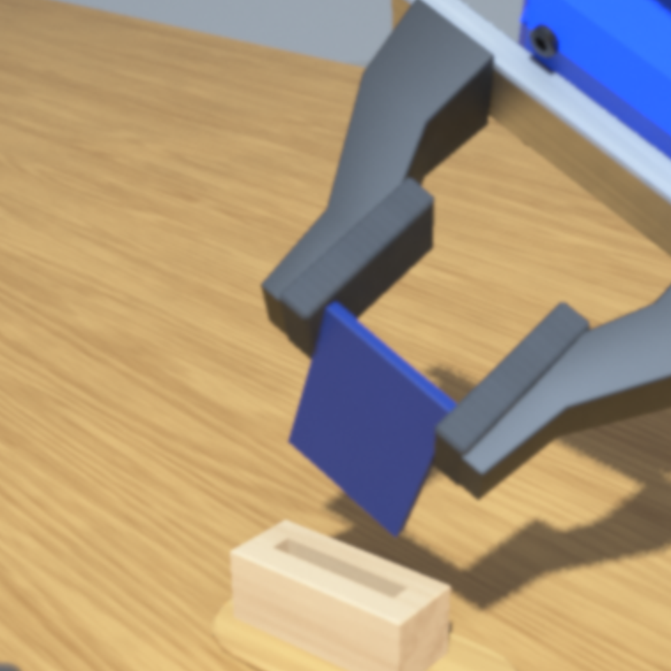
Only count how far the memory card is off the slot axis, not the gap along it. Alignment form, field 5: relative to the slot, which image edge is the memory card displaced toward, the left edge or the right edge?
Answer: Right edge

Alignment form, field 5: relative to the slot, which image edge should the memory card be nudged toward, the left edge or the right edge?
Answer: Left edge

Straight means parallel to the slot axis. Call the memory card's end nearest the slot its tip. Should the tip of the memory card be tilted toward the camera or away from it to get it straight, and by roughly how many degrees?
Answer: Toward the camera, 26°

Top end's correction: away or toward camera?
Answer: away

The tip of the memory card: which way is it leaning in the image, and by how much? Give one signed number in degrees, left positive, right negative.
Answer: 12°

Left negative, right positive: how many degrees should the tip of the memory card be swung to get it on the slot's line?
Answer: 12°

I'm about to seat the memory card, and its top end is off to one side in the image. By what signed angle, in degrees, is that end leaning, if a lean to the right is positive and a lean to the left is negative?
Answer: 12°
